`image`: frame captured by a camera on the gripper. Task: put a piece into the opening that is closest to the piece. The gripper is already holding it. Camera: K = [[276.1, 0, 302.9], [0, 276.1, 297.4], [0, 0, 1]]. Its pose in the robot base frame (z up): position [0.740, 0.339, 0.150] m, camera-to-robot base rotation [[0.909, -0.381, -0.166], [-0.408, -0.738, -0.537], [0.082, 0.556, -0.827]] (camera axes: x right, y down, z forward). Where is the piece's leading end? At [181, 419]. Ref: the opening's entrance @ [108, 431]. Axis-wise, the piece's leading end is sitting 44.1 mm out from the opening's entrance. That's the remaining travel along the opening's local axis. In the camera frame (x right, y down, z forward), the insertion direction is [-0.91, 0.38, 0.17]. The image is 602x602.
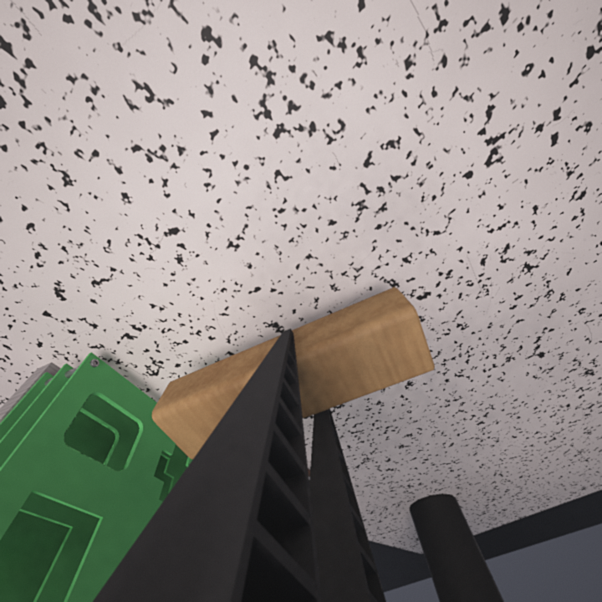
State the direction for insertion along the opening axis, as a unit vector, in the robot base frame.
[-1.00, 0.00, 0.00]
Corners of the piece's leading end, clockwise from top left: [170, 381], [205, 421], [192, 460], [149, 416]
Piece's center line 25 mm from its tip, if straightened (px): [215, 406]
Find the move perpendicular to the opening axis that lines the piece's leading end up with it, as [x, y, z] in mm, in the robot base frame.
[0.0, 12.2, 0.0]
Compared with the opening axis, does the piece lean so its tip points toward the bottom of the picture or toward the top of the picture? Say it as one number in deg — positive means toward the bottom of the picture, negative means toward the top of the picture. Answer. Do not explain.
1
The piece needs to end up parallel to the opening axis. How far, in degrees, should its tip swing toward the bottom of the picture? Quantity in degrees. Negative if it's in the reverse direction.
-1
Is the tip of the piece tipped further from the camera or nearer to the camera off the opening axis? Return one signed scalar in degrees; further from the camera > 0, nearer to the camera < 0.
-1
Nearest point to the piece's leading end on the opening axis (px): [167, 409]
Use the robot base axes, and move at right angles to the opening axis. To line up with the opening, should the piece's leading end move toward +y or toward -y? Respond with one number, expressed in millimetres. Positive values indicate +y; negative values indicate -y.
12
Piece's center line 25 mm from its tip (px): [215, 405]
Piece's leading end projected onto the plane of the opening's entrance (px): [123, 440]
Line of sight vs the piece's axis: 52 degrees
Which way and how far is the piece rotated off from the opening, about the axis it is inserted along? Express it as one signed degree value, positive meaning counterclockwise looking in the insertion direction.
-10°
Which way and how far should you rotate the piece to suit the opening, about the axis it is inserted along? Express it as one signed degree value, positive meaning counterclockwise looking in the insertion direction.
+10°
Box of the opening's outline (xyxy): [61, 390, 144, 473]
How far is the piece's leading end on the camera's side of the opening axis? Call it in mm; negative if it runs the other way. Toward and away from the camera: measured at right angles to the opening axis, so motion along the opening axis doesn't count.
-9
